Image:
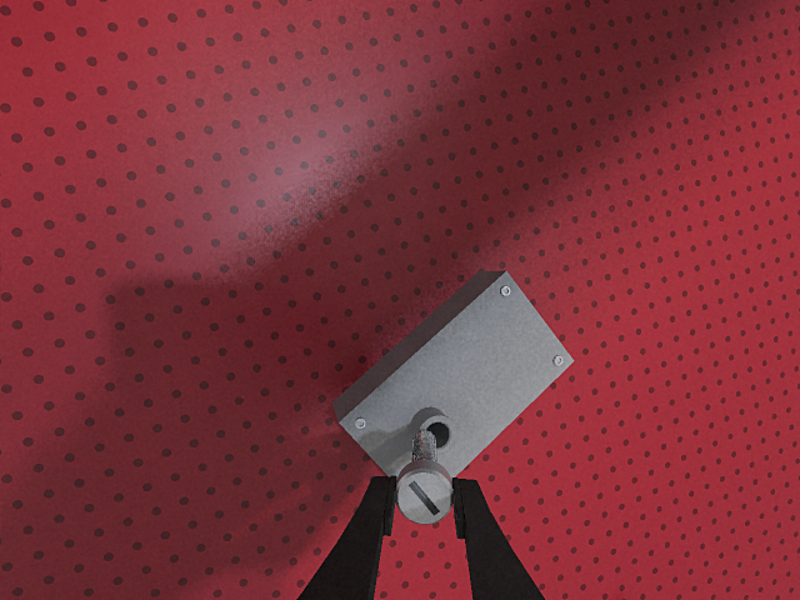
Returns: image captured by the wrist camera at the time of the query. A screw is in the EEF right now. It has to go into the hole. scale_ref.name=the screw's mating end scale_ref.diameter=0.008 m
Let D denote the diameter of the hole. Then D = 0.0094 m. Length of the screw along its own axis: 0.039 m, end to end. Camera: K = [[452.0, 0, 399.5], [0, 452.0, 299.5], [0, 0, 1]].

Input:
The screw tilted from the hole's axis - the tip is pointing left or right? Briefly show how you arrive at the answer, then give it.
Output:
Tip at x=424, y=441
30 mm back along its center line: x=424, y=481
If it were straight, that would be at x=455, y=479
The difference has a component of 30.2 px left
At about 3.43 px/mm, that's 30.2 / 3.43 = 8.8 mm
Its back end leans asin(8.8 / 30) = 17° that way, so its tip points right
So: right

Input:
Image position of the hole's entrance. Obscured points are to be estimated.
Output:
x=437, y=435

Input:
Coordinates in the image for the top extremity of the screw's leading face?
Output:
x=424, y=430

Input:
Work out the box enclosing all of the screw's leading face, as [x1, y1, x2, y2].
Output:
[413, 430, 435, 451]

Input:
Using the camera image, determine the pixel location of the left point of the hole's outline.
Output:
x=424, y=437

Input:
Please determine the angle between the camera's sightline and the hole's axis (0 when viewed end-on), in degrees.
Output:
27

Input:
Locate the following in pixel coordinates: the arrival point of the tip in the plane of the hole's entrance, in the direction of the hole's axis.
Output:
x=422, y=437

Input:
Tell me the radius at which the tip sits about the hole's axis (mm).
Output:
5.7
